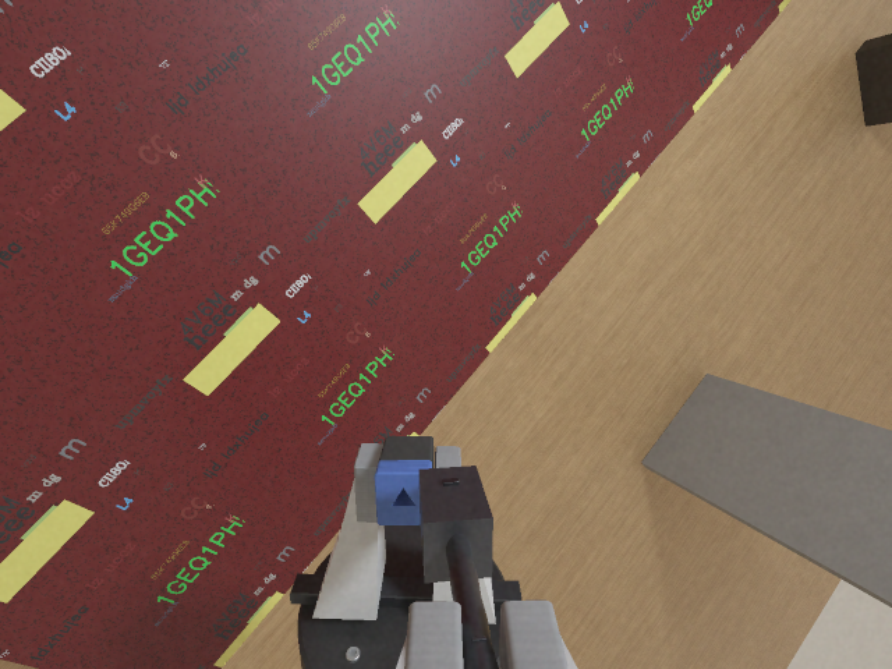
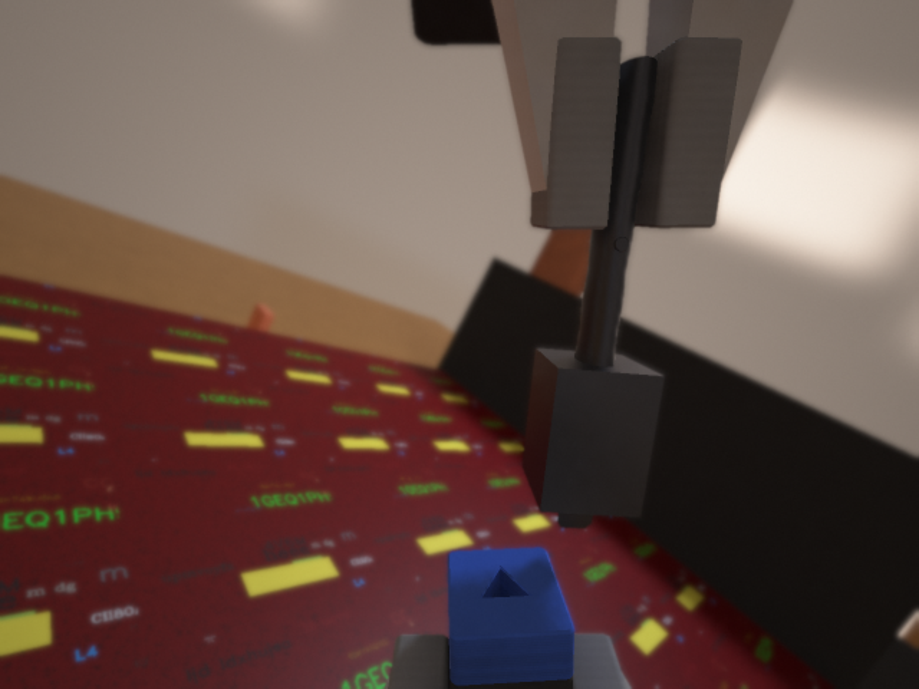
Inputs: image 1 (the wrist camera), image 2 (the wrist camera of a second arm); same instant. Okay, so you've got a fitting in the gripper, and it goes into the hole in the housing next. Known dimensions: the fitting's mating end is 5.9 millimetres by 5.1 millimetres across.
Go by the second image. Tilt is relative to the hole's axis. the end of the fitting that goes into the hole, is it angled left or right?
left
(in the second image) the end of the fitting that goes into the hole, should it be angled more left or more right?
right
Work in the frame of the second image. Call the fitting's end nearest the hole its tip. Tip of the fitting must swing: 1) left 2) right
2
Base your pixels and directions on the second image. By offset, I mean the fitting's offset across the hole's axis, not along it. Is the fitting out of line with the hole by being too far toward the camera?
No
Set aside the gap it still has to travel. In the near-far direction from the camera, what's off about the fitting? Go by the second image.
It's too far from the camera.
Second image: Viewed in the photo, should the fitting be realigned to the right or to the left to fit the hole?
Left
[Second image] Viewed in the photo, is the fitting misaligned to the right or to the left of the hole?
Right
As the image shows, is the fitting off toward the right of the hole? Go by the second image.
Yes
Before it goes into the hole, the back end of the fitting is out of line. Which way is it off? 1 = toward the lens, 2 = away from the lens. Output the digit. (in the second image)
2
